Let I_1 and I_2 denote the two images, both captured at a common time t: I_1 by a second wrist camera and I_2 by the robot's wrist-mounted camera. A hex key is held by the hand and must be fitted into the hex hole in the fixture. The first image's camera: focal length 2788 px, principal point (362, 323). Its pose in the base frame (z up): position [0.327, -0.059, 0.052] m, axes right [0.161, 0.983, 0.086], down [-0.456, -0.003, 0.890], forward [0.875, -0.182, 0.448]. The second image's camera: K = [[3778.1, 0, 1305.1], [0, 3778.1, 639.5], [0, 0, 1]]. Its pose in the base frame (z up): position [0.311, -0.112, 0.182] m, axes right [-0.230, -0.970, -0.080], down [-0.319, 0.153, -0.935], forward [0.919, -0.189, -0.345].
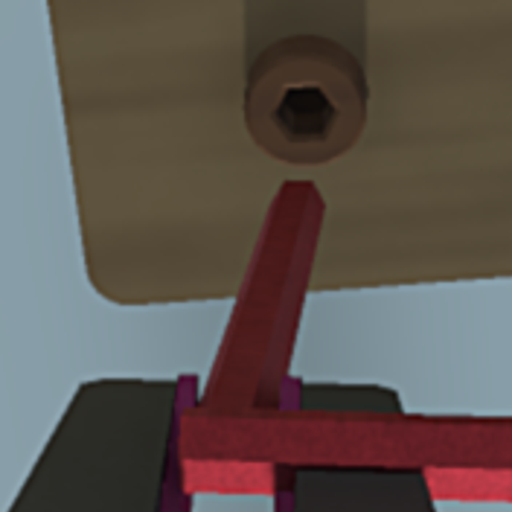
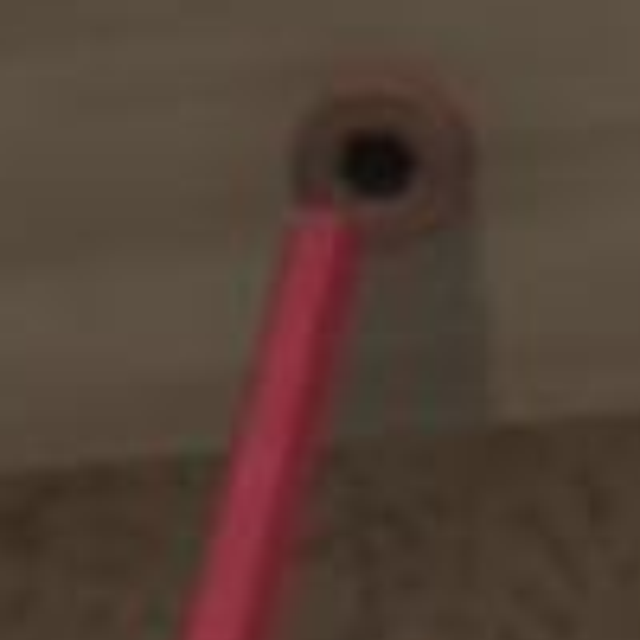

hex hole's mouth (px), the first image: (305, 112)
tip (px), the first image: (298, 203)
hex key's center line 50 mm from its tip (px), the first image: (262, 328)
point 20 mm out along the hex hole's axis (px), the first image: (299, 215)
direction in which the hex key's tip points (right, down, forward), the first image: [0.02, -0.19, 0.98]
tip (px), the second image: (326, 239)
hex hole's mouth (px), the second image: (375, 169)
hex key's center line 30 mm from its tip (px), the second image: (245, 563)
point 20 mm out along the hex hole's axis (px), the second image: (315, 254)
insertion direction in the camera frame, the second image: [-0.07, -0.34, 0.94]
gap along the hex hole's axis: 17.4 mm
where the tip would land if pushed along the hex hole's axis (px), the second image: (377, 166)
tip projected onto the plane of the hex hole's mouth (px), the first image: (303, 114)

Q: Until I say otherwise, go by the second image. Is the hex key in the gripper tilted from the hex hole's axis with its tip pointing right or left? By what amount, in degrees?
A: left, 1°

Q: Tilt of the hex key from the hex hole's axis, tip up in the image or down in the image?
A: up

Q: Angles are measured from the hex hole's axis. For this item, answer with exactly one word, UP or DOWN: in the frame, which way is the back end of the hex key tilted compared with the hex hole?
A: DOWN

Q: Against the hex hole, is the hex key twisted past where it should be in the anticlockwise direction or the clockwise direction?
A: clockwise

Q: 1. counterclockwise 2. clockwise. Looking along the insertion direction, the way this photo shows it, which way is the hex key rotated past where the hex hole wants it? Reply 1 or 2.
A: 2

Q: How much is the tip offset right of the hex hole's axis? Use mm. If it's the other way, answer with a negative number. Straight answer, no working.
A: 0.1
